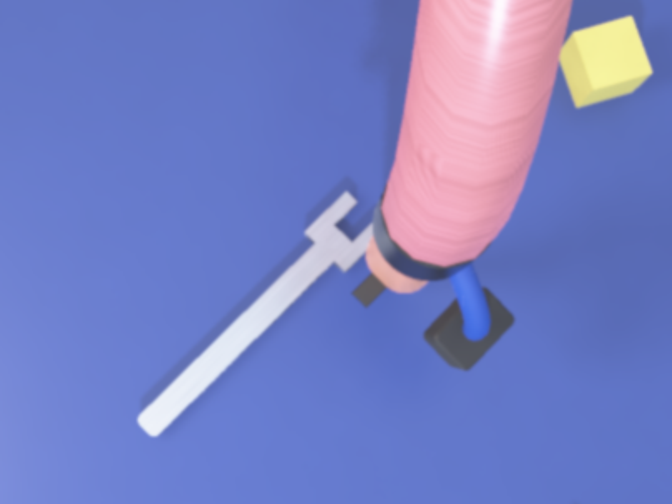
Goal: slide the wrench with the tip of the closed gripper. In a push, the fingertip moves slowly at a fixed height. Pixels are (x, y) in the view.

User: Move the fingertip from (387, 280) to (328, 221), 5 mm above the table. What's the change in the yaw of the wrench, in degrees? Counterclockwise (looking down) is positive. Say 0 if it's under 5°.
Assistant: 17
